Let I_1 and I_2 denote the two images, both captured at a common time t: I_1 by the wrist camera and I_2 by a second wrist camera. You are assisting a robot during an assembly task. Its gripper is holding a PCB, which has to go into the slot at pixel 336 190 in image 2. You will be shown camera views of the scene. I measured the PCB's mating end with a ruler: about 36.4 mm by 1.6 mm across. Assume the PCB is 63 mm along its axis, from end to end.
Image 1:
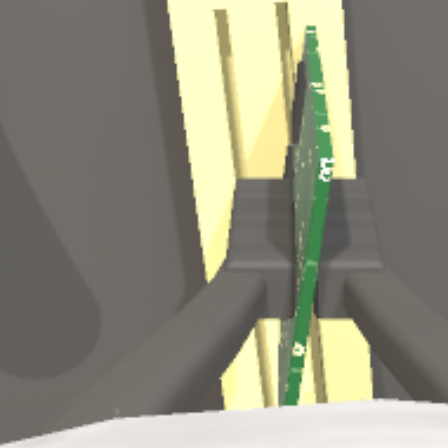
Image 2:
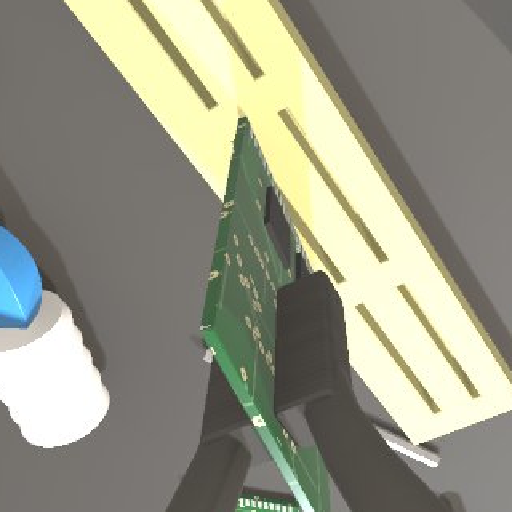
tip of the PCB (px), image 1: (297, 130)
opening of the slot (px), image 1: (233, 118)
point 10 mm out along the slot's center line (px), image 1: (235, 137)
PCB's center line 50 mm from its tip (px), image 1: (302, 261)
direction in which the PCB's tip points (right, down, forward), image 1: [0.00, -0.35, 0.93]
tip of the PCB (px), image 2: (280, 204)
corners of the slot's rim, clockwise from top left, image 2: (276, 113), (286, 107), (388, 259), (379, 263)
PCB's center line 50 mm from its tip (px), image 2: (275, 375)
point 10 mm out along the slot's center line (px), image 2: (335, 217)
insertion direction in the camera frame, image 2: [0.07, -0.60, 0.80]
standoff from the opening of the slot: 0.4 mm
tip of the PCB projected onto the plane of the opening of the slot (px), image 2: (280, 203)
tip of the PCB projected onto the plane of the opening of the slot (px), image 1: (296, 129)
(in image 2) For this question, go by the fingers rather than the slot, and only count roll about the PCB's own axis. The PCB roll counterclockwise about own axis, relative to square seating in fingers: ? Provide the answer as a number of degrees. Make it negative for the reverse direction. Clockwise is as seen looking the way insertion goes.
-7
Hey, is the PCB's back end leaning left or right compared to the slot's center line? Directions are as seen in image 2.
right
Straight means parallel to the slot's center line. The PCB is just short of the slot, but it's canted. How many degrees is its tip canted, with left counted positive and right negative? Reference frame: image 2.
+4°
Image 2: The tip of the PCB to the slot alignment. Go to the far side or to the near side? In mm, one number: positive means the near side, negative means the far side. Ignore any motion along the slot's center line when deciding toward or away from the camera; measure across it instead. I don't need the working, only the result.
+3.7
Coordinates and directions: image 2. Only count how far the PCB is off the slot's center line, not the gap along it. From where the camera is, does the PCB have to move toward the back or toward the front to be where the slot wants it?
front
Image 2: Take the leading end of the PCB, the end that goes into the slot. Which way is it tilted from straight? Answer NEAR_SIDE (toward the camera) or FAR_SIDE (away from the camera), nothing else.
FAR_SIDE
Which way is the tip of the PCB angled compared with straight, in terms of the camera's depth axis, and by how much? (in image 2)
Away from the camera, 2°
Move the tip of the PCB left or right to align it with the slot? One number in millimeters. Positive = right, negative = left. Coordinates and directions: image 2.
+10.2
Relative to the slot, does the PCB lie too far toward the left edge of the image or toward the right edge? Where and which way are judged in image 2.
It lies too far toward the left edge.
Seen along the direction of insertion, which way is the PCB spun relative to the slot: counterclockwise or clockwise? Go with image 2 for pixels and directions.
It's spun clockwise.
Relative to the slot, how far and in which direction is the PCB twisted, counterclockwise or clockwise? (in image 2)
It's twisted 13° clockwise.
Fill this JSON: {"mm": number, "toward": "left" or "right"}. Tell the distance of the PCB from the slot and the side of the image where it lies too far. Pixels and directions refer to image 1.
{"mm": 10.1, "toward": "right"}
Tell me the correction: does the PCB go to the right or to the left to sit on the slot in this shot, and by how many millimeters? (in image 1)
To the left, 10.1 millimeters
